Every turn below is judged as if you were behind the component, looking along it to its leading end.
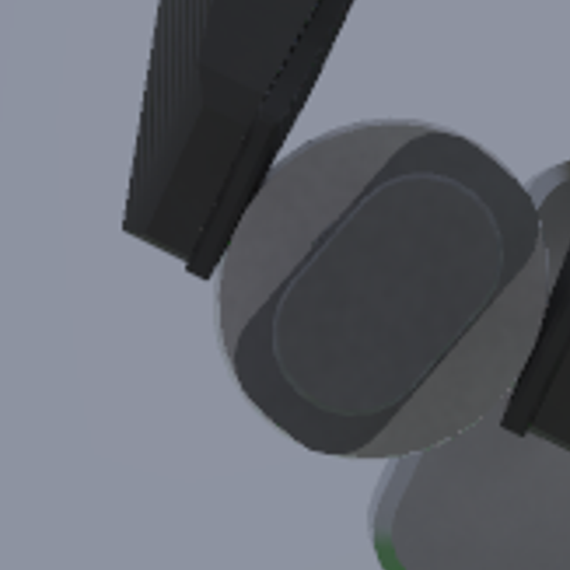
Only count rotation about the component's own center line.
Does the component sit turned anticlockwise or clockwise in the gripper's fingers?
anticlockwise
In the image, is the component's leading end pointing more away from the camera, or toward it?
toward
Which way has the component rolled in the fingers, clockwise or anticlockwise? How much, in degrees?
anticlockwise, 15°
